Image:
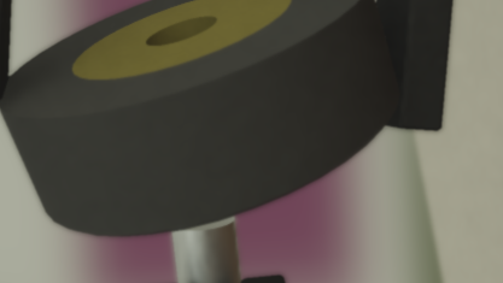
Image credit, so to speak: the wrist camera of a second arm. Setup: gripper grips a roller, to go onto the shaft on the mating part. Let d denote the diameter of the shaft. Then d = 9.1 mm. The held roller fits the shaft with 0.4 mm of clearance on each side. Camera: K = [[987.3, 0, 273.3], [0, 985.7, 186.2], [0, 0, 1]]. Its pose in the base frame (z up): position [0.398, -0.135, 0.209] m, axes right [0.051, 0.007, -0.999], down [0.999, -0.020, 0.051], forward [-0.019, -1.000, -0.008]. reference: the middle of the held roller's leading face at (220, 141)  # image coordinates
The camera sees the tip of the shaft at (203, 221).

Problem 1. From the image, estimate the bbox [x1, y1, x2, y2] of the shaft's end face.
[170, 212, 235, 230]
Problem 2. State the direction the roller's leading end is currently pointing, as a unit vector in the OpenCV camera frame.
[0.29, 0.87, 0.41]
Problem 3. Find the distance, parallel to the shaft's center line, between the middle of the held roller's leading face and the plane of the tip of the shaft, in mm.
10.9 mm
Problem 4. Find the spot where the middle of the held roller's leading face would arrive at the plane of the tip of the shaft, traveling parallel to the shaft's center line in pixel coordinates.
(228, 217)
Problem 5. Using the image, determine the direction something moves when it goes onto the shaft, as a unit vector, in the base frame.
[0.96, -0.26, -0.04]
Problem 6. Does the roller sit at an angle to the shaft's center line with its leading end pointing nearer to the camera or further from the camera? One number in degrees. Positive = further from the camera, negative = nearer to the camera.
10
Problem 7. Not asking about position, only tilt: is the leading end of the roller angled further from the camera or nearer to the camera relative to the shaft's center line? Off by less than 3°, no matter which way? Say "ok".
further
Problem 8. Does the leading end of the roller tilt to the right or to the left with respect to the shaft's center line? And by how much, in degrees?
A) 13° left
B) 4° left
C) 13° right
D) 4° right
C
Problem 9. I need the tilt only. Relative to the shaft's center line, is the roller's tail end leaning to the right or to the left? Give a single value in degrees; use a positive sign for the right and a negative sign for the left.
-13
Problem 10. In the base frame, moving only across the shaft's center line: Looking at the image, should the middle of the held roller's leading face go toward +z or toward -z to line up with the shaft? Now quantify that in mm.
+z, 3.6 mm
